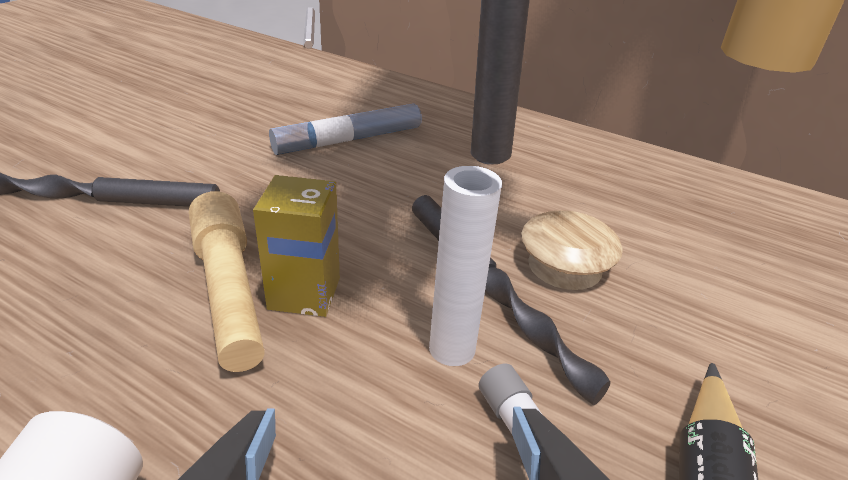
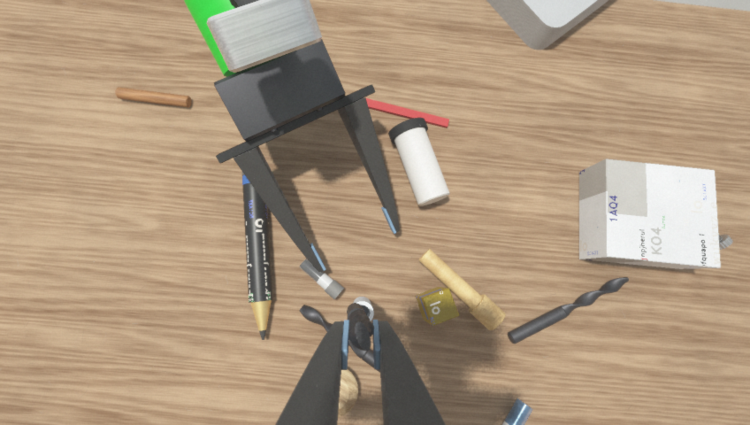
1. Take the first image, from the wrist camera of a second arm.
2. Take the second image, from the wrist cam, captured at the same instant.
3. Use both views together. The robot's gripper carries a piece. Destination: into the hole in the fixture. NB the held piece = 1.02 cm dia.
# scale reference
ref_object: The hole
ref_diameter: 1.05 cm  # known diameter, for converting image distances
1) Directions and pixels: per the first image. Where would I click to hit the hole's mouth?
(473, 180)
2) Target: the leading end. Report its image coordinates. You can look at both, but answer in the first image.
(490, 156)
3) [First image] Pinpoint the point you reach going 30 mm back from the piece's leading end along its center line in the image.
(501, 36)
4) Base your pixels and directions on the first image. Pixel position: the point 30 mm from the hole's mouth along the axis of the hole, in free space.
(486, 70)
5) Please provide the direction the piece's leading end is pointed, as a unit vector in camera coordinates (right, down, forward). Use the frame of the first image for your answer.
[-0.02, 0.81, 0.59]
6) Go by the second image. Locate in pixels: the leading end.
(354, 311)
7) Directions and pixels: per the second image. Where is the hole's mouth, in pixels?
(362, 313)
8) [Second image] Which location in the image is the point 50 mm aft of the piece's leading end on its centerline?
(357, 318)
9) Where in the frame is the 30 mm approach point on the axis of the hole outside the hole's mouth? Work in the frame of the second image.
(362, 318)
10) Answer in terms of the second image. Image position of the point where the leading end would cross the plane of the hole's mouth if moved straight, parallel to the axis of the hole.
(355, 309)
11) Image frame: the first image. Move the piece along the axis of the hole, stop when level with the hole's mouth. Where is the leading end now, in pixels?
(486, 188)
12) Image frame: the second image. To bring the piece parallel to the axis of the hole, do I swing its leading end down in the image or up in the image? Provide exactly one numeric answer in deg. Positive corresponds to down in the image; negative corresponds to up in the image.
-1
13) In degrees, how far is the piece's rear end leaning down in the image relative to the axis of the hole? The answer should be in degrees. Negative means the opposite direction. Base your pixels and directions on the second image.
-1
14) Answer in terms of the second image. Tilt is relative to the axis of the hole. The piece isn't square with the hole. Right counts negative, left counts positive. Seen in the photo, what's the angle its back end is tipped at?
-2°
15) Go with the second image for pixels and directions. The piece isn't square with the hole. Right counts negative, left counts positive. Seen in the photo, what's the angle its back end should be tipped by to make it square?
2°
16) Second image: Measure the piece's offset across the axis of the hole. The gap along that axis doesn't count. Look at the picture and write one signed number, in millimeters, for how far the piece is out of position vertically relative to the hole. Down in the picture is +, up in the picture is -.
-2.2 mm
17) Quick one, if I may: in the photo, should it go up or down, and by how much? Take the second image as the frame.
Down, 2.2 mm
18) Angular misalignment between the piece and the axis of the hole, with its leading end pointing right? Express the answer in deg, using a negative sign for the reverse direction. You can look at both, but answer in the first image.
2
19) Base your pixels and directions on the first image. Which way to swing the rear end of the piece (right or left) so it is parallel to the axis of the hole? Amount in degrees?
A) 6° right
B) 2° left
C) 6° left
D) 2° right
D
